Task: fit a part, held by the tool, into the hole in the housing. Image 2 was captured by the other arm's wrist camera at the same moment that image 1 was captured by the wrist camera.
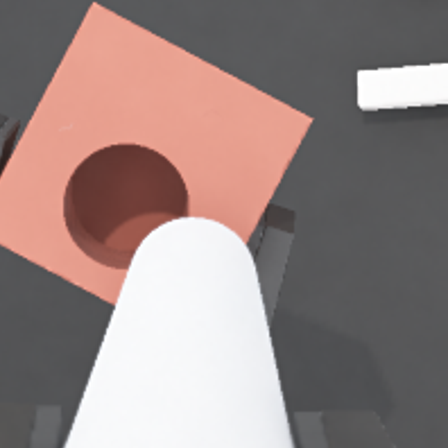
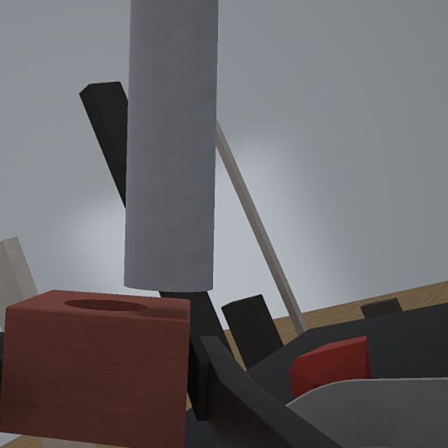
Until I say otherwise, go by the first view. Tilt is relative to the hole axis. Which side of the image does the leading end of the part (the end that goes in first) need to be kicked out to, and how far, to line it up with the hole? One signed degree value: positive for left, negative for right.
2°
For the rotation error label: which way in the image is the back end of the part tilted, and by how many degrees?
Left, 2°
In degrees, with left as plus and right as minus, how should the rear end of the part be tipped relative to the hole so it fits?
-2°
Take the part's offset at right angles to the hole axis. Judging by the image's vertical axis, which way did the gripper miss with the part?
Down
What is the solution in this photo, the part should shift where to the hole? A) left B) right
A
